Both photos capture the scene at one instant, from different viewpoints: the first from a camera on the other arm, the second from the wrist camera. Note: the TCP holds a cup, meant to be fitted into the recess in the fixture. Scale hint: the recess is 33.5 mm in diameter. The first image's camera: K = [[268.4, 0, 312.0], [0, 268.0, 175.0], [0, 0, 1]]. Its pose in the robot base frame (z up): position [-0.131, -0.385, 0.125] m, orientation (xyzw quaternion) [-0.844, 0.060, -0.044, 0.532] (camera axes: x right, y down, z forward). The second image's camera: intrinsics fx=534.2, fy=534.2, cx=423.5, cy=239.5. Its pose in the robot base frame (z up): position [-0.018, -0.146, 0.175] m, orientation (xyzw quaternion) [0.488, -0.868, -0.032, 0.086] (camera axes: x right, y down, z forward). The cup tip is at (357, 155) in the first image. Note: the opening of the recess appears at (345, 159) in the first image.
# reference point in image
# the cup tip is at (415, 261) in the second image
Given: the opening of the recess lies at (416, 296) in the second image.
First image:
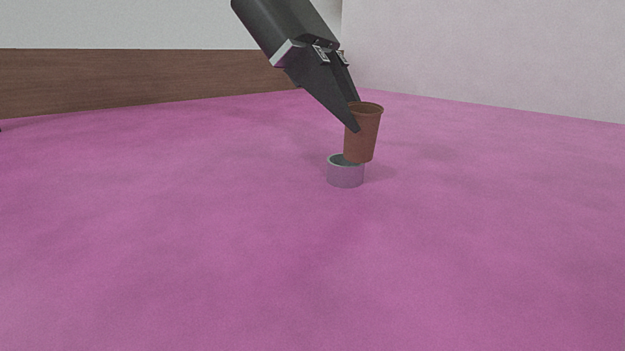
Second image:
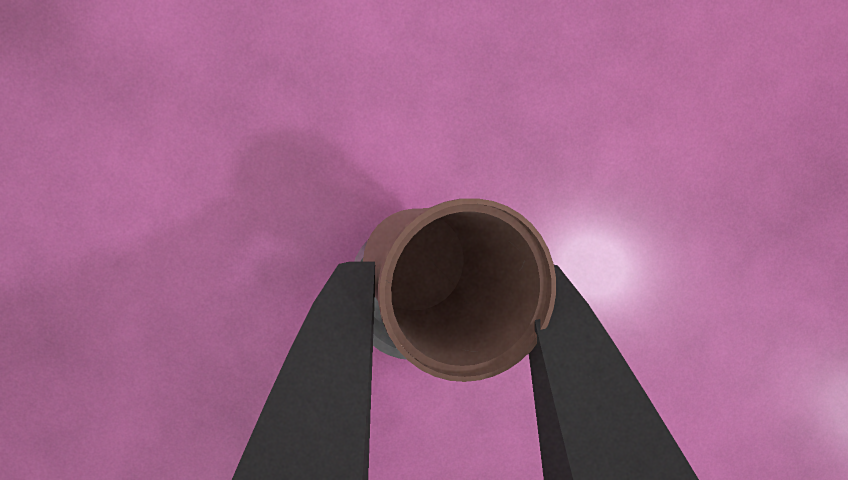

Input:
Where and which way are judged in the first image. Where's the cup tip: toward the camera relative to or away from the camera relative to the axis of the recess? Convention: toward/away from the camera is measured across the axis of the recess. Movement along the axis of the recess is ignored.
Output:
Toward

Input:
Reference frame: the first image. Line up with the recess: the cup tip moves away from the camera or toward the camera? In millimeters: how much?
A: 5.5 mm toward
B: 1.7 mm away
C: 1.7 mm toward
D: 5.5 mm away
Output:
B

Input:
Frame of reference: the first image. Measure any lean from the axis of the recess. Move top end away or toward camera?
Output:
away

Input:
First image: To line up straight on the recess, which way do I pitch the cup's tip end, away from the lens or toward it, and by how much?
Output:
Toward the lens, 7°

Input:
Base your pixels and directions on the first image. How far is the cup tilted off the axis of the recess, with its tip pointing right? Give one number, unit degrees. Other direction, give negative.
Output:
-2
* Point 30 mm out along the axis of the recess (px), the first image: (347, 130)
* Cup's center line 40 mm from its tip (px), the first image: (362, 117)
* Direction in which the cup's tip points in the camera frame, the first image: [-0.02, 0.84, 0.54]
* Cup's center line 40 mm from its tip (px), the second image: (456, 283)
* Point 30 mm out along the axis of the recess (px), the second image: (429, 327)
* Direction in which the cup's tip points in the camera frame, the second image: [-0.23, -0.08, 0.97]
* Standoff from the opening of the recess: 5.6 mm
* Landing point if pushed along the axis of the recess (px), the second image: (413, 257)
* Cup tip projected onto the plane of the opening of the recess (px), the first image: (357, 161)

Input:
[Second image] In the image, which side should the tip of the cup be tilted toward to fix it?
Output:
Right

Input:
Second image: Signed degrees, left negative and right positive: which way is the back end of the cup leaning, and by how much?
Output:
+6°

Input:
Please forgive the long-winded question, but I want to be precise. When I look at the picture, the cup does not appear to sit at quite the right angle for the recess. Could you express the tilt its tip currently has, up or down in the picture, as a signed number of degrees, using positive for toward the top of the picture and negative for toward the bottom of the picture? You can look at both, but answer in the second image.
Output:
-3°

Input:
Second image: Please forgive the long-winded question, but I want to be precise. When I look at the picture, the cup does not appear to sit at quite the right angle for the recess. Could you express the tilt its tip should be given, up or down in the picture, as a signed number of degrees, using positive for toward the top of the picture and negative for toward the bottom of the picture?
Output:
+3°
